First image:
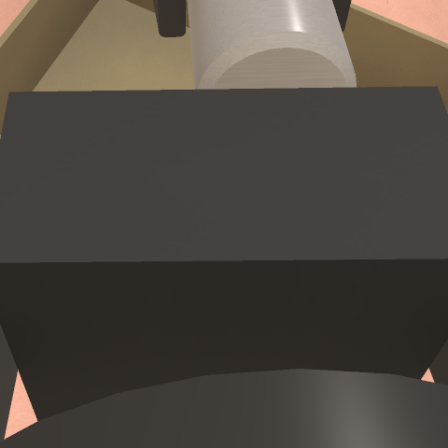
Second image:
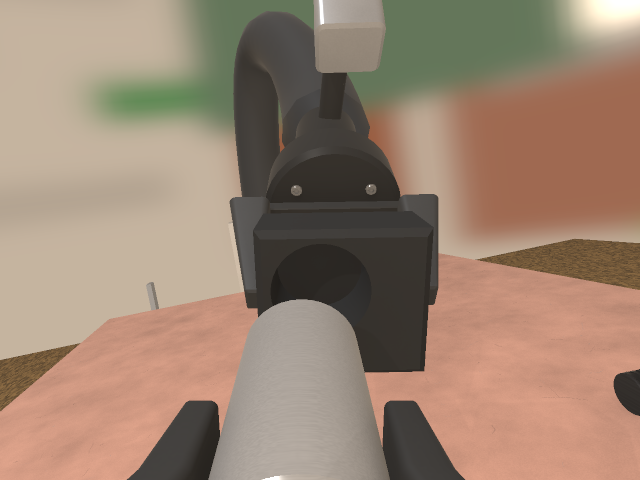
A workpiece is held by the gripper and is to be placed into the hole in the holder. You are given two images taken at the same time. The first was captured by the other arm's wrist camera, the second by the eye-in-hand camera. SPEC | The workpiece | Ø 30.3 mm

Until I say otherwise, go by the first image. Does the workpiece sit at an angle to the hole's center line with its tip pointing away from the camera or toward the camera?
toward

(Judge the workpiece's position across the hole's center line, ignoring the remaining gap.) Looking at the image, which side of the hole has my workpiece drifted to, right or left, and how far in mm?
Right, 4.5 mm

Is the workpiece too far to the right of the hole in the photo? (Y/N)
Y

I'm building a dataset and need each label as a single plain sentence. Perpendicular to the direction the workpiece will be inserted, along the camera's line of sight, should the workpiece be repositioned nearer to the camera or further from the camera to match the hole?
It should be repositioned nearer to the camera.
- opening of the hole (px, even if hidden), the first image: [259, 176]
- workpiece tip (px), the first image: [276, 105]
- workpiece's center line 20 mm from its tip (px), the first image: [264, 41]
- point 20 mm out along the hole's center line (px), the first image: [249, 92]
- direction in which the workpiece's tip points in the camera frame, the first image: [0.01, 0.77, -0.63]
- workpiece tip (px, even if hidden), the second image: [301, 346]
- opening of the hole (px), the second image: [321, 292]
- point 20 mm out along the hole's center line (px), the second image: [322, 320]
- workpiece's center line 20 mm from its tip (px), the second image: [300, 394]
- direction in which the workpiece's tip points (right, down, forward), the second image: [-0.03, -0.29, 0.96]
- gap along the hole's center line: 23.4 mm
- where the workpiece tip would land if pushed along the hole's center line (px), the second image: [303, 310]
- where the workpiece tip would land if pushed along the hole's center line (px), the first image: [291, 201]

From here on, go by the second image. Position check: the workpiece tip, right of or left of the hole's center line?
left

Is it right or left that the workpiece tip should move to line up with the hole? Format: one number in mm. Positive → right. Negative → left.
5.9
